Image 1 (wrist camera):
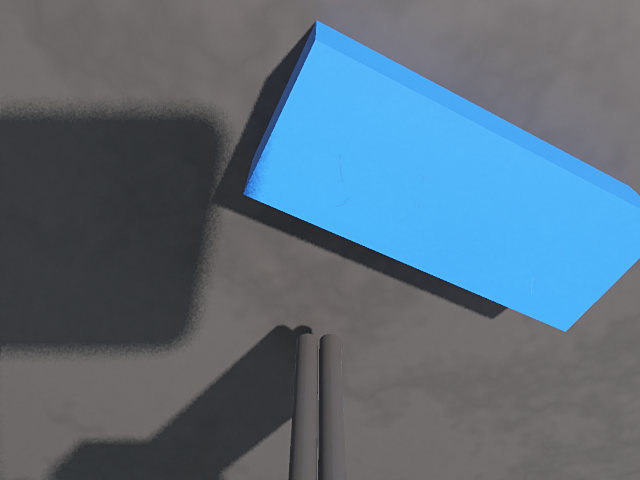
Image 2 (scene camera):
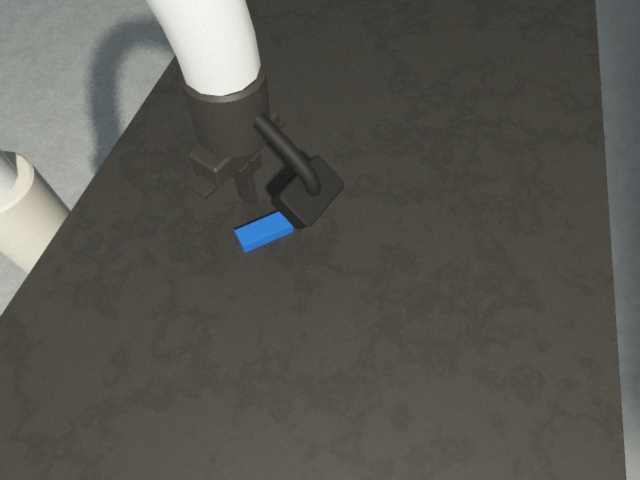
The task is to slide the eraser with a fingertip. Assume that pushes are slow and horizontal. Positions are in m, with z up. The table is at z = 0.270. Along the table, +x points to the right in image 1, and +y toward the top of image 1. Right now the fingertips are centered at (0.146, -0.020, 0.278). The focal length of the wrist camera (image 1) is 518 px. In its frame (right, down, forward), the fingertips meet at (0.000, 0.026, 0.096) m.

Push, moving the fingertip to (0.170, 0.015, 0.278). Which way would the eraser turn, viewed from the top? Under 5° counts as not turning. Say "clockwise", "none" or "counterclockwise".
counterclockwise
